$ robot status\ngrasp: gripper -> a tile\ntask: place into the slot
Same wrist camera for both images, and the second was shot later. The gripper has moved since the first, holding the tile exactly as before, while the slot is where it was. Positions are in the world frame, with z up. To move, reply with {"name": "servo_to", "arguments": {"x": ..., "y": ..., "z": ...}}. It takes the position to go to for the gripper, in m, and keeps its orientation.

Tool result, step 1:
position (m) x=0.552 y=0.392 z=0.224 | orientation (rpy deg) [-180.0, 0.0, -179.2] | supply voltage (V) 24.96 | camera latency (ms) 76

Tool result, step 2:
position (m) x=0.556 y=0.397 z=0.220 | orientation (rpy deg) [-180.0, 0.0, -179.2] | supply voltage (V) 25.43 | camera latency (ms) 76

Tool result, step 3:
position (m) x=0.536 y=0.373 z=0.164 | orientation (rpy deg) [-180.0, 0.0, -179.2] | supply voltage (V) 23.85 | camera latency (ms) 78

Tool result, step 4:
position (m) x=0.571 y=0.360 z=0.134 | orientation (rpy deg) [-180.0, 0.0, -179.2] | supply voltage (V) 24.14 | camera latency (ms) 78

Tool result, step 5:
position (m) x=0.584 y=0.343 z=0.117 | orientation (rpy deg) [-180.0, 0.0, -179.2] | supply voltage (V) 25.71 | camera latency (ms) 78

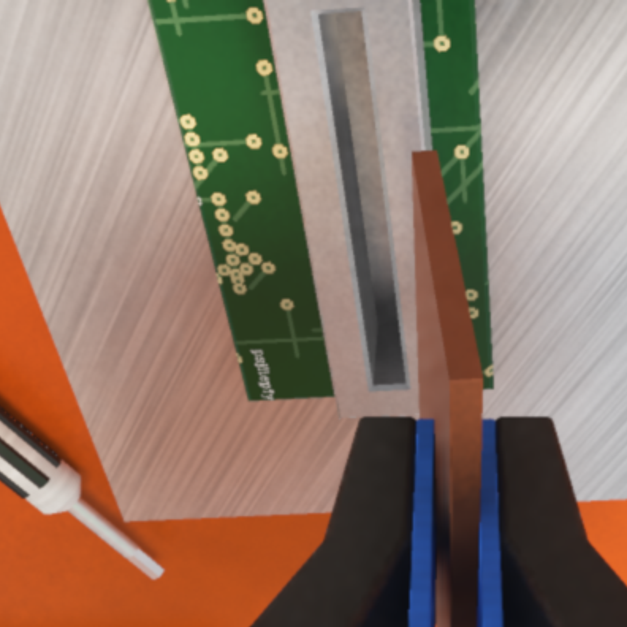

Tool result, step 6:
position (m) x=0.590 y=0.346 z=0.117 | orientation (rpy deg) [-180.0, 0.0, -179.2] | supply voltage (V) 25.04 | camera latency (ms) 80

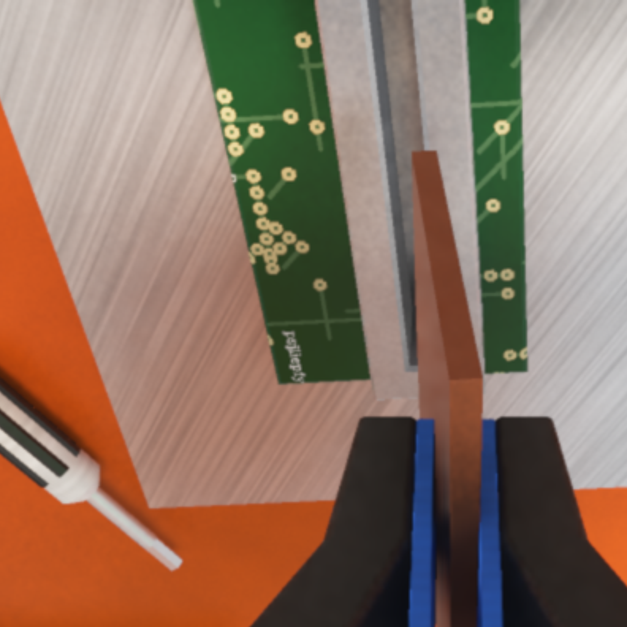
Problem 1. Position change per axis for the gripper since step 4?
x=0.019 y=-0.014 z=-0.017
